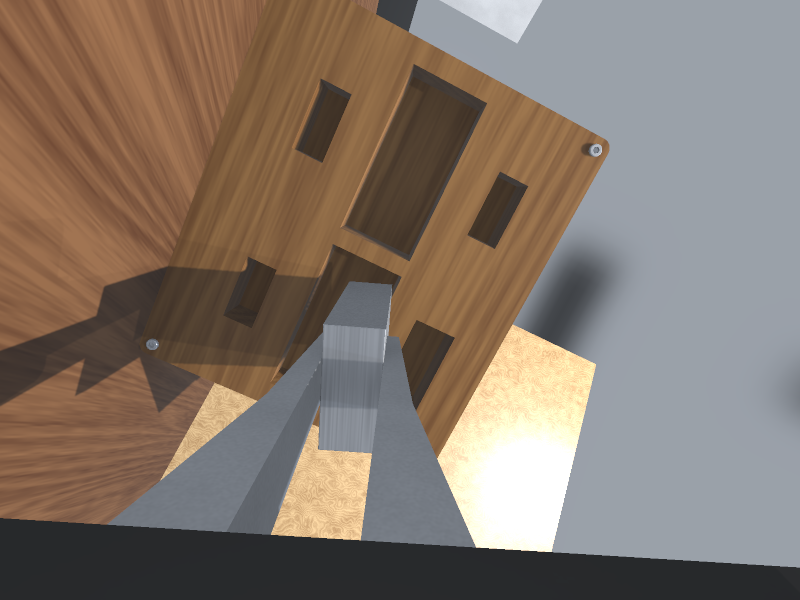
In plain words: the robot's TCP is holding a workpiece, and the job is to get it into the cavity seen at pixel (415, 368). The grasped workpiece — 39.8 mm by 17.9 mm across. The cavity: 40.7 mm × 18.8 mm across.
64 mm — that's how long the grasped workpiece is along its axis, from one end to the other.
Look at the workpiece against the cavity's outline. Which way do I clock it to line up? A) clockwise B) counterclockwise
A
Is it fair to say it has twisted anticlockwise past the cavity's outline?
Yes
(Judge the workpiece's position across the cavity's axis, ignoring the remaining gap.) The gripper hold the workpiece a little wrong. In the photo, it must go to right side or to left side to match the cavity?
Right side
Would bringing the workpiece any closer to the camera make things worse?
Yes
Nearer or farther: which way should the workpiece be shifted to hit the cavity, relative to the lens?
Farther
